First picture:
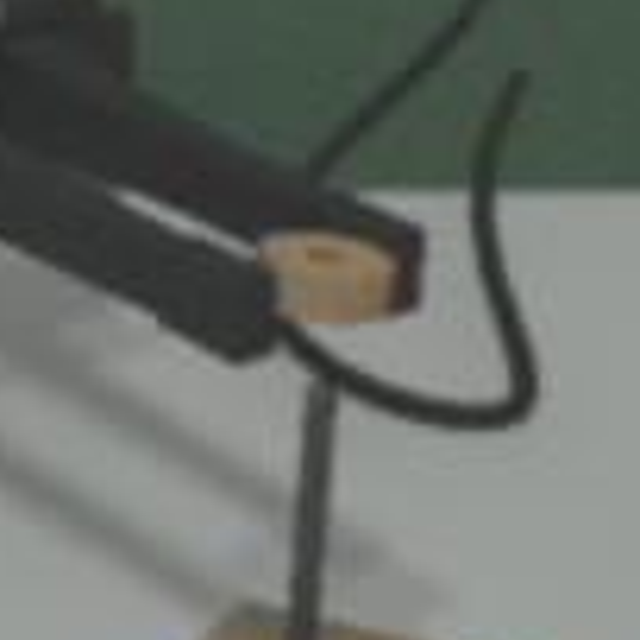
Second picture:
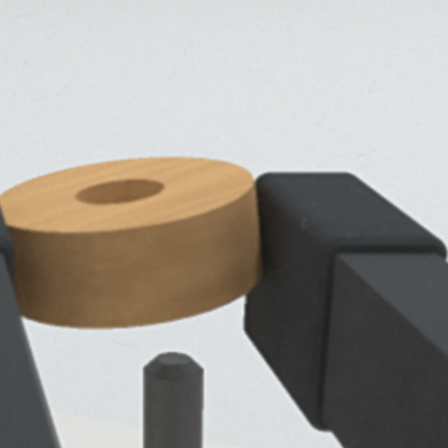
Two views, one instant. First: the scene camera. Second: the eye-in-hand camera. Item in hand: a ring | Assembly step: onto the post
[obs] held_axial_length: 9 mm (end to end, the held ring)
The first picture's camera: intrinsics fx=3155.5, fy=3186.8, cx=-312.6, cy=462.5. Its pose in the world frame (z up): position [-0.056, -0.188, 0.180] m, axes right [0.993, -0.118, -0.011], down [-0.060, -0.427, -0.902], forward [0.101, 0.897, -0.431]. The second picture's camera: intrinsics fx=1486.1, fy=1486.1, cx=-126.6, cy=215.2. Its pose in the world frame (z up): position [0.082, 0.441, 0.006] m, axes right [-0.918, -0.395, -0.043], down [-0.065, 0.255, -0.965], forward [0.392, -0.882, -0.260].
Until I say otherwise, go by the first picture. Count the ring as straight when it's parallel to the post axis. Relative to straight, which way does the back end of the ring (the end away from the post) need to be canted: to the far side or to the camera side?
Camera side
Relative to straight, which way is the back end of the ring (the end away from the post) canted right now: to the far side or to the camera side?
Far side
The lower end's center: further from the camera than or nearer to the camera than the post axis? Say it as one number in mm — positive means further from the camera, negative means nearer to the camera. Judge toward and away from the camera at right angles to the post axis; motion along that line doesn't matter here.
+10.8
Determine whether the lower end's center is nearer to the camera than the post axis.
No
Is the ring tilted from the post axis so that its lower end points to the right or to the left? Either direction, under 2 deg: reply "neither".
Left
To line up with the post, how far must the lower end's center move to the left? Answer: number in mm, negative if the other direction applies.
-1.9
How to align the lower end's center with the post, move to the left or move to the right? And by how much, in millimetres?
Right, 1.9 mm
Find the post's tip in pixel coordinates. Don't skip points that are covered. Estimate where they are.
(322, 385)
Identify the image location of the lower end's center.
(318, 302)
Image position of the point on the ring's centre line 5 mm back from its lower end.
(323, 276)
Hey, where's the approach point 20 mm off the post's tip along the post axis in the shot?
(331, 278)
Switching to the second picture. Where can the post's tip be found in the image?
(173, 358)
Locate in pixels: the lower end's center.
(130, 283)
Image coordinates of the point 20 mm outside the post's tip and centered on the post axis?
(175, 162)
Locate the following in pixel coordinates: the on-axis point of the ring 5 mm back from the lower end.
(124, 231)
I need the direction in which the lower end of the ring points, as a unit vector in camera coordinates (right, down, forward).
[0.16, 0.95, 0.26]
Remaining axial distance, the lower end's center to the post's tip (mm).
11.0 mm
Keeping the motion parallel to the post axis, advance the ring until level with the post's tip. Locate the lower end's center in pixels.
(130, 395)
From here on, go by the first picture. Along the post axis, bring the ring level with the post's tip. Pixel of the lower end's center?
(313, 360)
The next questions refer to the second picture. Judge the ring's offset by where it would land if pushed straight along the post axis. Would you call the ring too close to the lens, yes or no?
Yes
